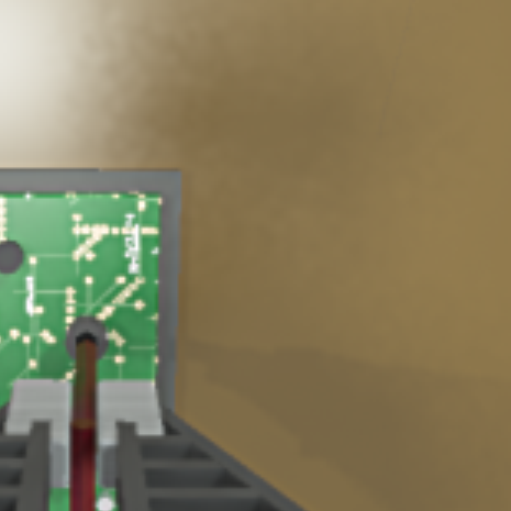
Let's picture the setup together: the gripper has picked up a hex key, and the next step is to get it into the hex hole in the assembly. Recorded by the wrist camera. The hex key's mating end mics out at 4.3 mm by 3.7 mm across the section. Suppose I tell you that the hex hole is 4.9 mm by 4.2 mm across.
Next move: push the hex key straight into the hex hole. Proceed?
Yes. It's lined up and straight, so push it straight in.
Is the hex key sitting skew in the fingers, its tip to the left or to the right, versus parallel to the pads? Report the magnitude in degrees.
right, 0.5°
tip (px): (86, 350)
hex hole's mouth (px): (86, 343)
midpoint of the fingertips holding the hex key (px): (84, 401)
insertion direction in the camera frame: [0.02, -0.23, 0.97]
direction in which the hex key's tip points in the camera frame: [0.02, -0.23, 0.97]
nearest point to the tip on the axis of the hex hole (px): (86, 350)
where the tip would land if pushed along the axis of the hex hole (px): (86, 343)
